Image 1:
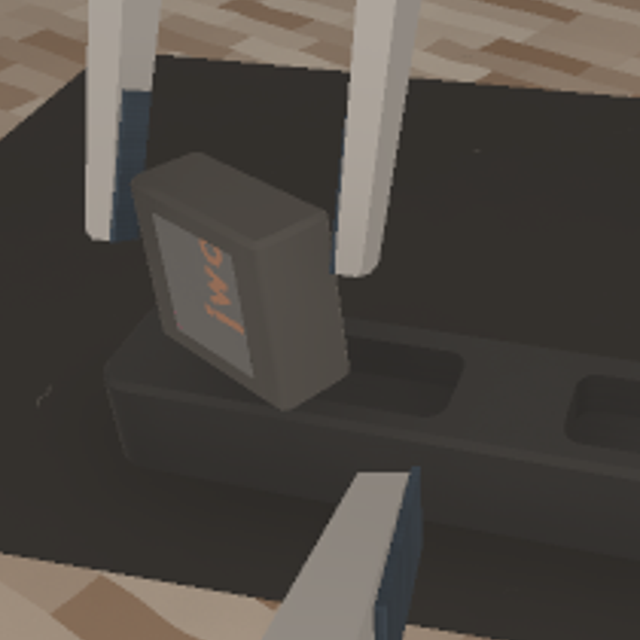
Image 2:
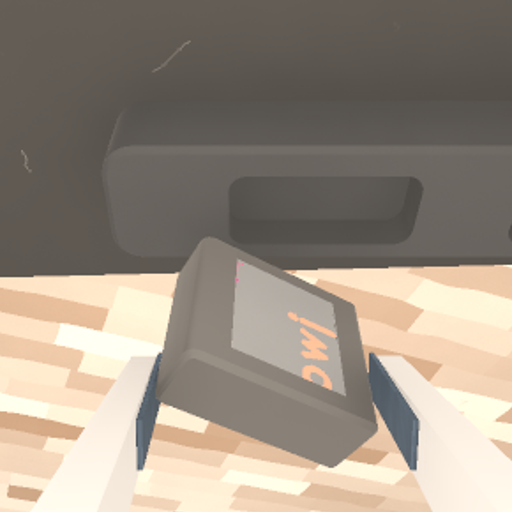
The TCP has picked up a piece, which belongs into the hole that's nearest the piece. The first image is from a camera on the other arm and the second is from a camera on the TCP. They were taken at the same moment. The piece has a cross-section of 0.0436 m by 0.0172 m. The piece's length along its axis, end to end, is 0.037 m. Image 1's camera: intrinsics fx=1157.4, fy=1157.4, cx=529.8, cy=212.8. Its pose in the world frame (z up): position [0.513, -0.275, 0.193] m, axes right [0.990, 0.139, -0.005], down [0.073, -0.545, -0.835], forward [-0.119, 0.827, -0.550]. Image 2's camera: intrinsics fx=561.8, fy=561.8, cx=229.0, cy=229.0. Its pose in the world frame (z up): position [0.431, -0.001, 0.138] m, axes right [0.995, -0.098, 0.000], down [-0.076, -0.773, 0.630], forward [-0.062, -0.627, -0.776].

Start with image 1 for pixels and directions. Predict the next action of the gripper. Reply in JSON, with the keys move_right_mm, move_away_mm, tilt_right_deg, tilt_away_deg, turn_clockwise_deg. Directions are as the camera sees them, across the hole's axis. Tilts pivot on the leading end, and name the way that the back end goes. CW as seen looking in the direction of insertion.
{"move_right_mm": 19.5, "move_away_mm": 6.2, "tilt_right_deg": 1, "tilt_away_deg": -5, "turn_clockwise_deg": -29}
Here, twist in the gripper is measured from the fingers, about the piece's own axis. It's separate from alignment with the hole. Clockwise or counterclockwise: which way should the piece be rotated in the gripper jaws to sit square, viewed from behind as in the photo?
Counterclockwise
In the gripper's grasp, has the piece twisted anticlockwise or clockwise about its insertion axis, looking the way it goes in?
Clockwise
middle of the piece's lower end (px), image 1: (254, 354)
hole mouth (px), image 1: (351, 369)
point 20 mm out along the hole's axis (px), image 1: (342, 296)
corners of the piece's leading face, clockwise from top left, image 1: (168, 333), (226, 304), (346, 375), (286, 412)
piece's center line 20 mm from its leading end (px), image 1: (238, 271)
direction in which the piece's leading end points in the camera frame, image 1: [0.04, 0.88, 0.48]
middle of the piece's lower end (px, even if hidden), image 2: (267, 291)
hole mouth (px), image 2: (323, 212)
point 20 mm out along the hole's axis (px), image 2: (334, 265)
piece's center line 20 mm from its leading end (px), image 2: (267, 351)
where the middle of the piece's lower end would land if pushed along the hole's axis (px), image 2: (264, 255)
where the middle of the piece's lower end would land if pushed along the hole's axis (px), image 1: (263, 403)
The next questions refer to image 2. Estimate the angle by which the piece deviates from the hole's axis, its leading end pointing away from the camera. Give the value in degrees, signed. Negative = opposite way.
5
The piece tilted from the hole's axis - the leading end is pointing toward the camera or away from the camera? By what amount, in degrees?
5° away
